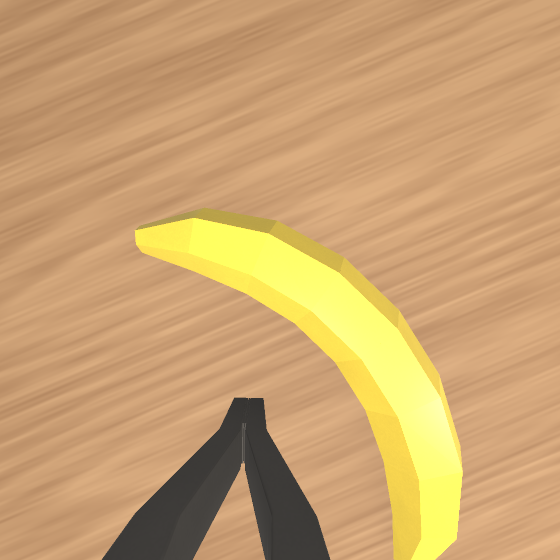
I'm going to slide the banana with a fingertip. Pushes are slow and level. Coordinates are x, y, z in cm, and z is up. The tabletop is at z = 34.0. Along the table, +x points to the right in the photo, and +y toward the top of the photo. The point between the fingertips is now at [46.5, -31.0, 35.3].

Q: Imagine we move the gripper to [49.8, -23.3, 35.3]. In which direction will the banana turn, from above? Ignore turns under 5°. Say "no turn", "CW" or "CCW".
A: CW

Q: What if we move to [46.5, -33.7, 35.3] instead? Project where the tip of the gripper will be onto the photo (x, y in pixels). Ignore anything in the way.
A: [248, 480]
